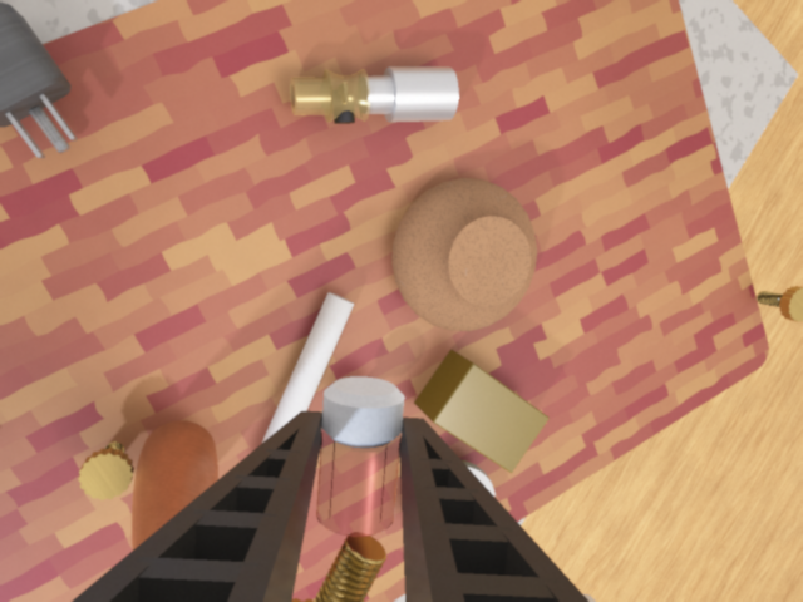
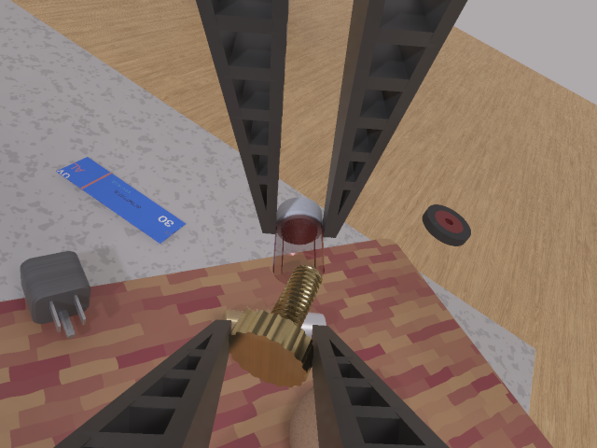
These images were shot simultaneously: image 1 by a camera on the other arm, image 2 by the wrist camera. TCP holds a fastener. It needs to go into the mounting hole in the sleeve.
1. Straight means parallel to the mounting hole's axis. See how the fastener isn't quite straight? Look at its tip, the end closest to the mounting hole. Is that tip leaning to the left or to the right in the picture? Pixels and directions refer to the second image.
Right
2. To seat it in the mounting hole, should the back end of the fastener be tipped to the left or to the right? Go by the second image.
right
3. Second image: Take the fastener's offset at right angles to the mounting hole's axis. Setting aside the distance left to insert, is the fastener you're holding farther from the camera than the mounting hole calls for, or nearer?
Nearer
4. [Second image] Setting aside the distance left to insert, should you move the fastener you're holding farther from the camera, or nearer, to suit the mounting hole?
Farther
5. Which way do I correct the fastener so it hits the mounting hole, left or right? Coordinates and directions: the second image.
left
